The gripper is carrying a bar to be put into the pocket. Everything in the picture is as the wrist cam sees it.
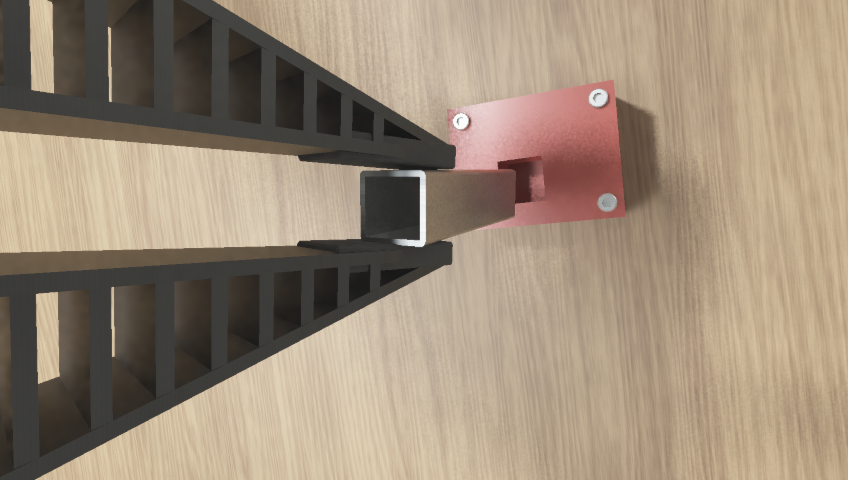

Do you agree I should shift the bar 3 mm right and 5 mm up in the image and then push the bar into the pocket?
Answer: Not yet. Tilt the bar's back end 4° right and 3° up in the image, pivoting on its tip. Roll it 8° counterclockwise, as seen from its back end. Then make that move, and slide it straight in.
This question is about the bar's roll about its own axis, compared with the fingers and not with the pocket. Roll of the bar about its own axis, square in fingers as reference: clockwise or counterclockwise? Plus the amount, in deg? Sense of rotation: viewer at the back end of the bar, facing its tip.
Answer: 0°
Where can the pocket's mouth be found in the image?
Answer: (521, 180)
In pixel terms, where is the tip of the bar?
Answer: (492, 193)
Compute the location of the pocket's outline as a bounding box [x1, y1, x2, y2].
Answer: [497, 155, 545, 205]
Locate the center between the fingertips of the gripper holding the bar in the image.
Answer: (431, 204)
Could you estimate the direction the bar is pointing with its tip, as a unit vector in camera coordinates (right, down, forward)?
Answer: [0.43, -0.12, 0.89]
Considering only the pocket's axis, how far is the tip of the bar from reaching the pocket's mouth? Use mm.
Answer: Hard to tell when looking along the axis: about 25 to 45 mm. A side view would help.
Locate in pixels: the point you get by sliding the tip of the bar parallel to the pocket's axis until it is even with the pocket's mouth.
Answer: (511, 193)
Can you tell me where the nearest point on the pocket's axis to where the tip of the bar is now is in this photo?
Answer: (503, 178)
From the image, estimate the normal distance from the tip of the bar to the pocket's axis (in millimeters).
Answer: 6
